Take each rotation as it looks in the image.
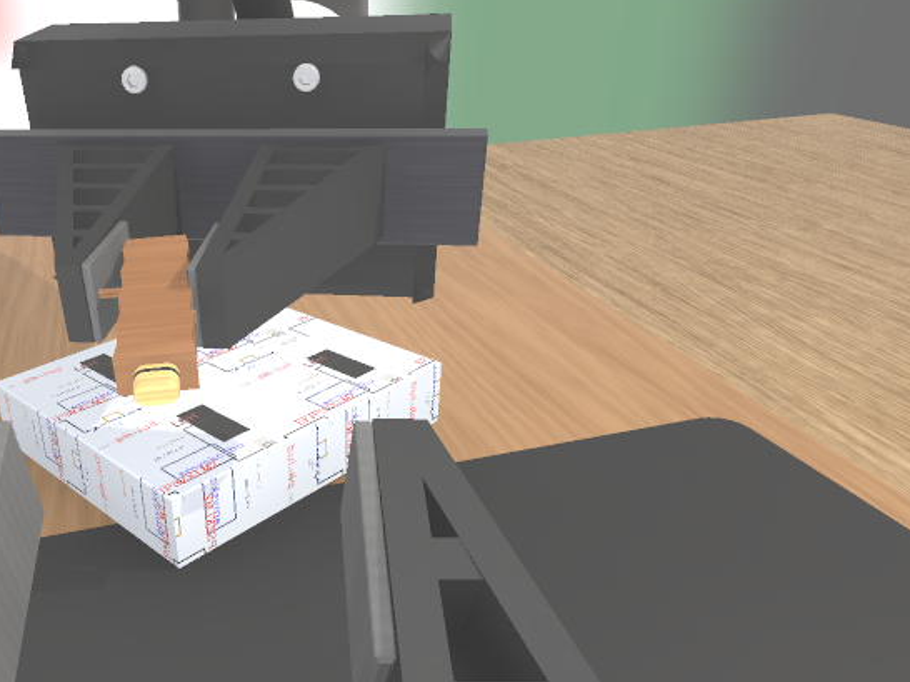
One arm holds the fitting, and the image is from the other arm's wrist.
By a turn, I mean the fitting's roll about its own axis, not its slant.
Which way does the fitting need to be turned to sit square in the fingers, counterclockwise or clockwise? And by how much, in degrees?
0°
